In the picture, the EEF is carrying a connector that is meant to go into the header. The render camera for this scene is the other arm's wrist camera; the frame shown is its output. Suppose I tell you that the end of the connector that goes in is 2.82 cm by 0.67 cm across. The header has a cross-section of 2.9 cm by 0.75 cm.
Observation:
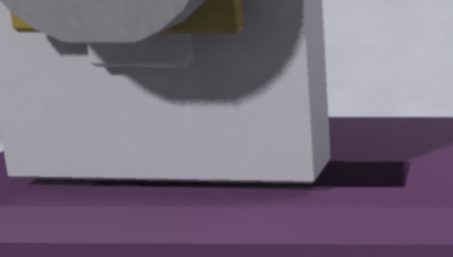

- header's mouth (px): (257,173)
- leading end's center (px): (174,169)
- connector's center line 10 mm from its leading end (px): (163,64)
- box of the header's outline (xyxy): [90, 160, 411, 187]
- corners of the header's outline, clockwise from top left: (90,186), (124,160), (411,161), (404,187)
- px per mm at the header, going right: 10.7
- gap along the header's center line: 1.0 mm
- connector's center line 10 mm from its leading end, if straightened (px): (163,65)
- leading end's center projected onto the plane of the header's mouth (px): (175,179)

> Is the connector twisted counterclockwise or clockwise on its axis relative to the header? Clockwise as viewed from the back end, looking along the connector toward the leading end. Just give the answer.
clockwise

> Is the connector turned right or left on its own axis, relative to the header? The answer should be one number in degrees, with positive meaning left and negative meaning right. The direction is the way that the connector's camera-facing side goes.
+2.8

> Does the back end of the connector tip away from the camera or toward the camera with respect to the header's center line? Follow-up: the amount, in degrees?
away, 0.3°

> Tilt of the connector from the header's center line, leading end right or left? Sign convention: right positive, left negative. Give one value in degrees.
0.0
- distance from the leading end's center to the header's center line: 7.5 mm
